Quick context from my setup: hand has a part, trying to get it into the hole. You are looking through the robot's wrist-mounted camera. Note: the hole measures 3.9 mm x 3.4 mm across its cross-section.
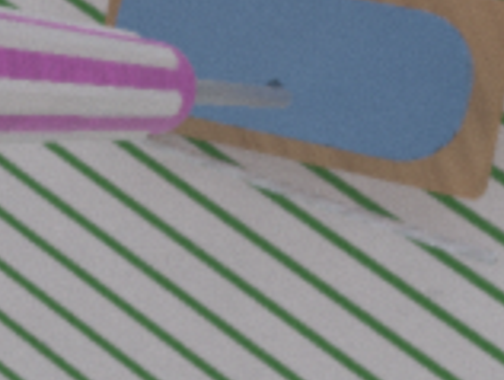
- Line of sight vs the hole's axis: 17 degrees
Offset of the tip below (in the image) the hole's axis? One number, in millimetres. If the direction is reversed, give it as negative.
1.5
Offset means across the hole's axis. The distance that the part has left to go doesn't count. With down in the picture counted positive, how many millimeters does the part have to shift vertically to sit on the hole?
-1.5 mm
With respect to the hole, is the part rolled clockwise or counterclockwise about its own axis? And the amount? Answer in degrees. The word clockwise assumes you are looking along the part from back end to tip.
Can't tell exactly from this view: somewhere between 15 degrees clockwise and 28 degrees counterclockwise. I'd look again from closer, or from another side.
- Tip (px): (284, 98)
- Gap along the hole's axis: 11.6 mm
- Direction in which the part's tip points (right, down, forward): [0.26, -0.02, 0.97]
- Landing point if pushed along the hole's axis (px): (302, 96)
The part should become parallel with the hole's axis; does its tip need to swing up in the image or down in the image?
Up
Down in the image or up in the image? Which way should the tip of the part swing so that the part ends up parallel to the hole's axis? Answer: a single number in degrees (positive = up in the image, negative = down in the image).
2
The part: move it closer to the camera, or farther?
Farther
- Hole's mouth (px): (274, 90)
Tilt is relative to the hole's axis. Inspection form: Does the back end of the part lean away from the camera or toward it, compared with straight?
The back end leans 3° toward the camera.
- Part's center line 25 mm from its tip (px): (248, 95)
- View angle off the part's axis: 14 degrees
